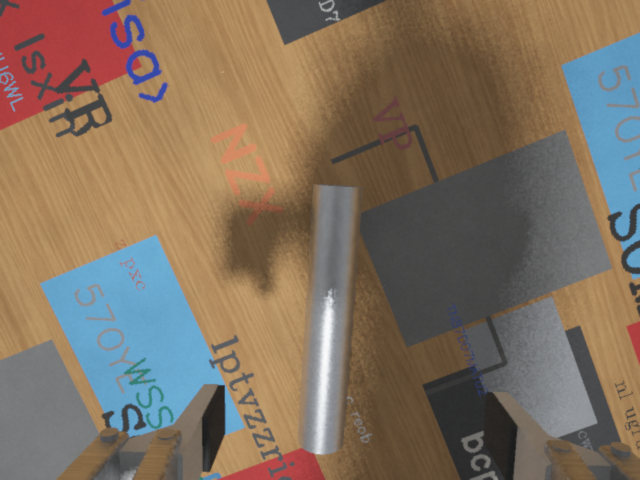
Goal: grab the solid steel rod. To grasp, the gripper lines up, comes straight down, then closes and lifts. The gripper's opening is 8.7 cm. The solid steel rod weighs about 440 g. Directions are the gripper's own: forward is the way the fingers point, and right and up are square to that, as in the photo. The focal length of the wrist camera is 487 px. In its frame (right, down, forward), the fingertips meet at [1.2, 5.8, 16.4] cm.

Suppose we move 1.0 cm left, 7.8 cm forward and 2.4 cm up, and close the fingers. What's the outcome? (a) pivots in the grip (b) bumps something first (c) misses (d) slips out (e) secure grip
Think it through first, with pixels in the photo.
Open fingertips: [238, 285] and [416, 289]
Their height above the table: 1.2 cm
Way in: clear.
The fingers overlap it by 1.2 cm from their tips.
Width at the pads: 2.3 cm
Once gripped, the pads press on it about 5° from head-on.
Weight: about 440 g
Center of mass: [328, 318], 1.5 cm horizontally from the middle of where it's gripped
The pads can hold that.
Answer: e

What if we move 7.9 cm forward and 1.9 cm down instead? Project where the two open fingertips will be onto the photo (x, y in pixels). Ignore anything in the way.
[259, 368] and [432, 372]

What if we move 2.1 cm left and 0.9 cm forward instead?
[171, 395] and [415, 401]

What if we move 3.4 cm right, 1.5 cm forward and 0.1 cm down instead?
[326, 395] and [565, 402]
